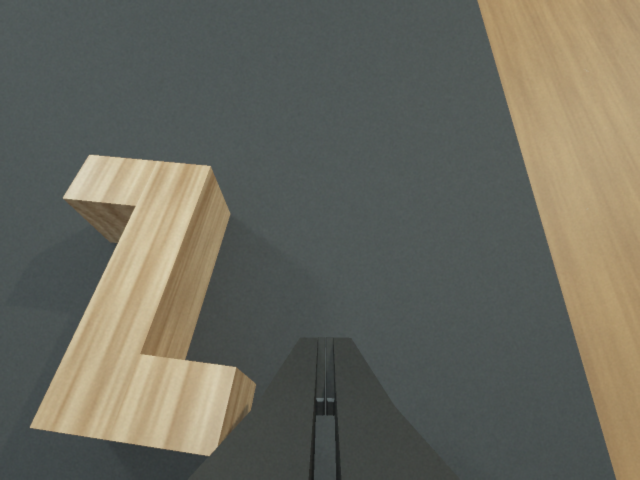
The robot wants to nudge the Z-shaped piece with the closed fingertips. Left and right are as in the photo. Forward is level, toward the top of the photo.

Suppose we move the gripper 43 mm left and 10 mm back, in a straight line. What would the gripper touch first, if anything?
The Z-shaped piece
